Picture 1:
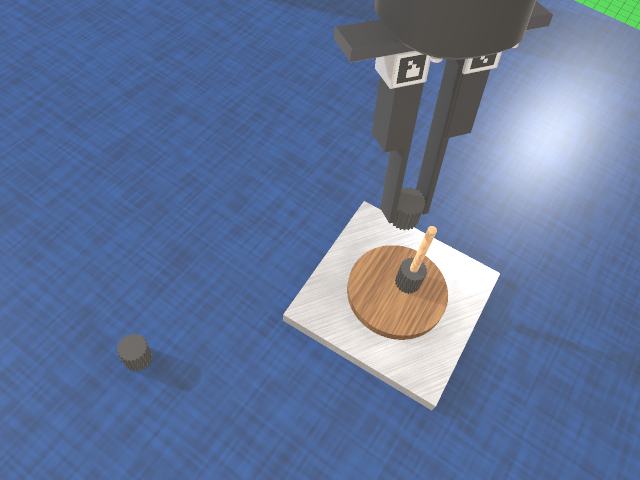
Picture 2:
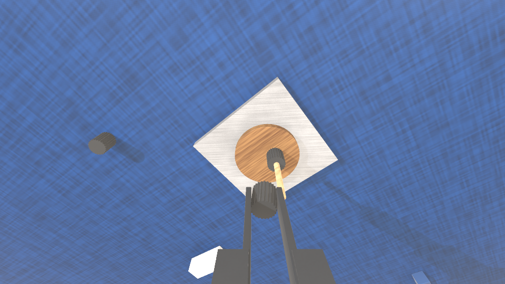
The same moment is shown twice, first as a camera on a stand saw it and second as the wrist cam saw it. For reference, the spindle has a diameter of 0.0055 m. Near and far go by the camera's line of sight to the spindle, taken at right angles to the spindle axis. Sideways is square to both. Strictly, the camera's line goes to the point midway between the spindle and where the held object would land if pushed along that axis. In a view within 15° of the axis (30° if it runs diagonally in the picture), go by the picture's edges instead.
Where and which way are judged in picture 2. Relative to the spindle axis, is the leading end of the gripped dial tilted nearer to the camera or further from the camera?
Nearer
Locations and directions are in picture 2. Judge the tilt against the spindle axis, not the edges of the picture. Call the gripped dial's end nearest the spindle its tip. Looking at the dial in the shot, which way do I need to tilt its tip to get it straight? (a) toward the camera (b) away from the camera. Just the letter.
b
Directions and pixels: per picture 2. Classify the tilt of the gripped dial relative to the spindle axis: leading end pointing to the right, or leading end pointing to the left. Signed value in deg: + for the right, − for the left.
+6
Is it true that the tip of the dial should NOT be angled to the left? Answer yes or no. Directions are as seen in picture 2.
no
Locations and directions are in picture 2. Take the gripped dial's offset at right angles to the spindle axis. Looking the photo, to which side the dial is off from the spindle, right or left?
Left
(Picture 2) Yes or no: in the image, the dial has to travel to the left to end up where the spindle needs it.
No
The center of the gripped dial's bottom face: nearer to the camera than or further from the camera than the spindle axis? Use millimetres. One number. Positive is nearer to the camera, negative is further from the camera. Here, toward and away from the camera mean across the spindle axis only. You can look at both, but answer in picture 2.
+12.8
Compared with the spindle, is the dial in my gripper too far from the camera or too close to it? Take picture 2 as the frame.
It's too close to the camera.
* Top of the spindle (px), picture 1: [432, 229]
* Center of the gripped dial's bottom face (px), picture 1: [403, 217]
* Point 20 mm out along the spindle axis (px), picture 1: [441, 210]
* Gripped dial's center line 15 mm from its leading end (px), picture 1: [408, 204]
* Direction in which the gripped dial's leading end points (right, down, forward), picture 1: [-0.03, 0.44, 0.90]
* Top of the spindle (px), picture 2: [282, 197]
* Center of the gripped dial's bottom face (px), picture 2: [264, 190]
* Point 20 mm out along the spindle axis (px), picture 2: [286, 217]
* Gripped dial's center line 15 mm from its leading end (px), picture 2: [263, 205]
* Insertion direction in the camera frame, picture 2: [0.00, -0.45, 0.89]
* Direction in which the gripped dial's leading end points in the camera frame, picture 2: [0.09, -0.52, 0.85]
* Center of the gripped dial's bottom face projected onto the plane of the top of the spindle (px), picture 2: [264, 186]
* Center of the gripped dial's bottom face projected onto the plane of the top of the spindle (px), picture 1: [402, 220]
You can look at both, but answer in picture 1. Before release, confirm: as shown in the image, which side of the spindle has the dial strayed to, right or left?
Left
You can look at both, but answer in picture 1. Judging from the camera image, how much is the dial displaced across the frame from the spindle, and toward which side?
17.9 mm toward the left
